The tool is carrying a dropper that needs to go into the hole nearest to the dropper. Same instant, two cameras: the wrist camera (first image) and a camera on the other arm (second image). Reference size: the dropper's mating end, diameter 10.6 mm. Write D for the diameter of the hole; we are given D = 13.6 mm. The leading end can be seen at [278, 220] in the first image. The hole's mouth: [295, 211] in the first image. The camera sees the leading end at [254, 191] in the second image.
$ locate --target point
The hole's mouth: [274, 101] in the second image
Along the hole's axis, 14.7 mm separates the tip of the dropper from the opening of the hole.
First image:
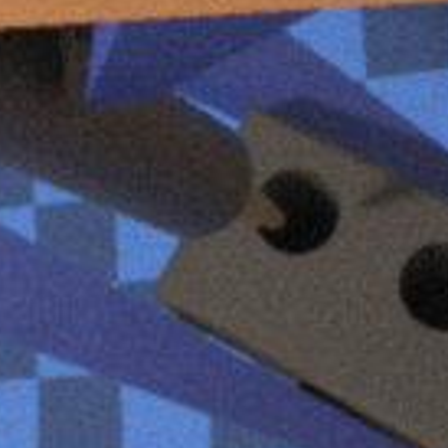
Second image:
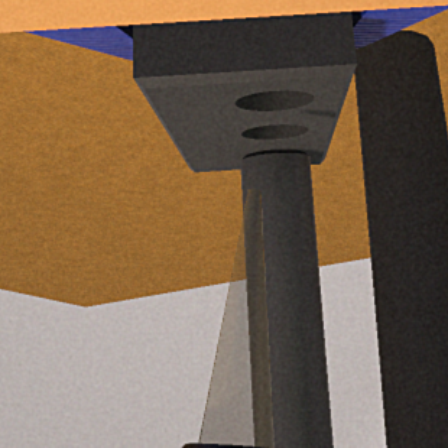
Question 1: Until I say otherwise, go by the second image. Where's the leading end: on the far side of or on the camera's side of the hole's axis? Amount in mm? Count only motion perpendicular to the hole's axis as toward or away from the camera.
0 mm

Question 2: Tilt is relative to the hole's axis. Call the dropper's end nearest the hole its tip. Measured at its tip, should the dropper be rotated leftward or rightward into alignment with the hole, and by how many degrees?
Leftward, 7°

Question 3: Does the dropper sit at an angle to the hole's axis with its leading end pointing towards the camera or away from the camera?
Away

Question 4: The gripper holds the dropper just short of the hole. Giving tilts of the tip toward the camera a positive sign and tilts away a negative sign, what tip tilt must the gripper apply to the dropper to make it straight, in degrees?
+11°
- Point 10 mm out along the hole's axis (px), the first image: [291, 199]
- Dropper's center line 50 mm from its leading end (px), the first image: [159, 159]
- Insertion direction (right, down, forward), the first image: [0.19, 0.29, 0.94]
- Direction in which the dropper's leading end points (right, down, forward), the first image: [0.41, 0.26, 0.88]
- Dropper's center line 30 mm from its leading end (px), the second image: [240, 394]
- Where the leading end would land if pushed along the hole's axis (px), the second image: [249, 103]
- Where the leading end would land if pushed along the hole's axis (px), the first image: [285, 236]
